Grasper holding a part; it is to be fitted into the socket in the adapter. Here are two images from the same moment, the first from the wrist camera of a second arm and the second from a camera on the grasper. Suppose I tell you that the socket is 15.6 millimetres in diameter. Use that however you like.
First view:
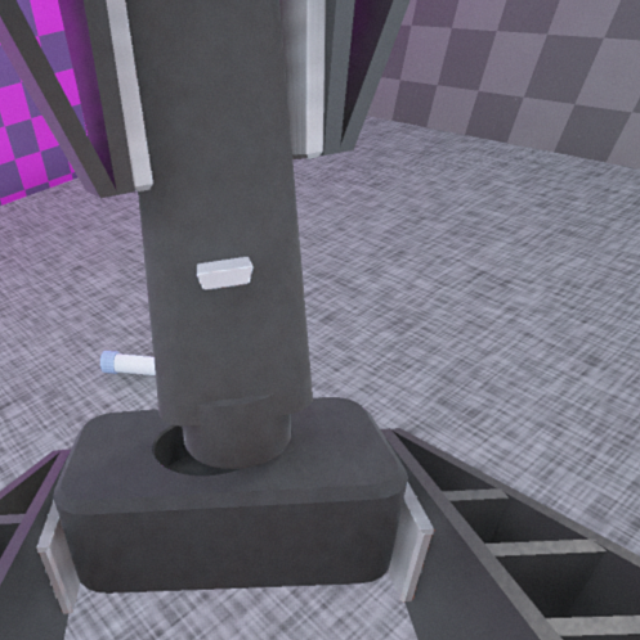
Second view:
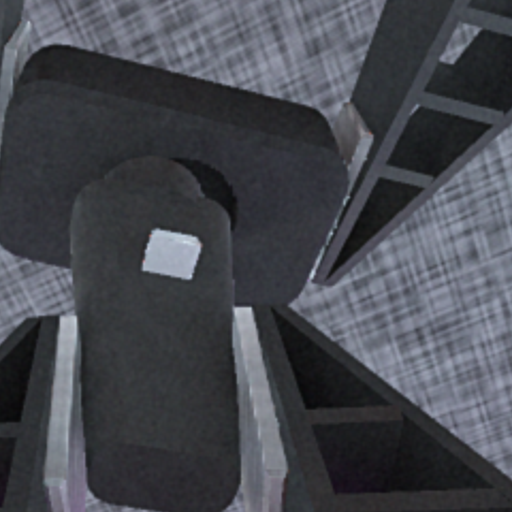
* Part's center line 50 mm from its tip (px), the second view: (163, 475)
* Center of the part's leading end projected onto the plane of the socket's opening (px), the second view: (148, 205)
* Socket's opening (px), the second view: (178, 214)
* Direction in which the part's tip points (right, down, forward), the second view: [0.01, -0.64, 0.77]
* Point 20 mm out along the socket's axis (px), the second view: (179, 294)
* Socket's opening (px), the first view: (207, 443)
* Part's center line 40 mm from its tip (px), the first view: (205, 87)

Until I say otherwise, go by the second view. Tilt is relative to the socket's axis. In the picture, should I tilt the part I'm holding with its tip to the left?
No

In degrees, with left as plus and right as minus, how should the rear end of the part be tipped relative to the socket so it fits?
+3°

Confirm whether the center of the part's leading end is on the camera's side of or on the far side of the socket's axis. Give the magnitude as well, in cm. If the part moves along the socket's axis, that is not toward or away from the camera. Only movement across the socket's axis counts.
Camera's side, 0.14 cm

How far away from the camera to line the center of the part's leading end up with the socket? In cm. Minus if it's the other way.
+0.14
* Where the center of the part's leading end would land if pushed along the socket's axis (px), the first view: (237, 442)
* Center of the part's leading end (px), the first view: (237, 439)

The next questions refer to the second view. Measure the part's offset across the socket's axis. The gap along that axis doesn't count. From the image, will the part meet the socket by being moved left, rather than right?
No
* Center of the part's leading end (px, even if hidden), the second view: (148, 206)
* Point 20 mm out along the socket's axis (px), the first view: (197, 303)
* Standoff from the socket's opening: 0.05 cm
